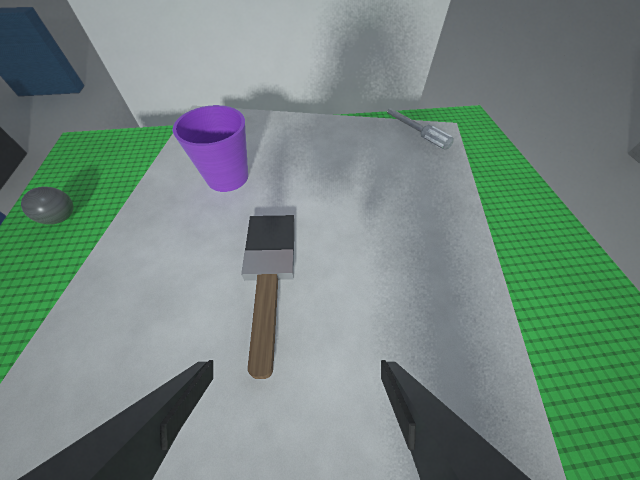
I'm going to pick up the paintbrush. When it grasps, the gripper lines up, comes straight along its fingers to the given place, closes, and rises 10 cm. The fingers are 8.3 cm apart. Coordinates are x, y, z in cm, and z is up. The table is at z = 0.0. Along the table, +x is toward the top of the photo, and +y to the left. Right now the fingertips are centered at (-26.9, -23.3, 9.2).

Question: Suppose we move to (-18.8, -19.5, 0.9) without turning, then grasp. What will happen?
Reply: It's held firmly, and lifts cleanly.

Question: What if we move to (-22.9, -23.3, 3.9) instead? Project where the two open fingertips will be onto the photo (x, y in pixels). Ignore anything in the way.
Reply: (247, 323) and (360, 324)
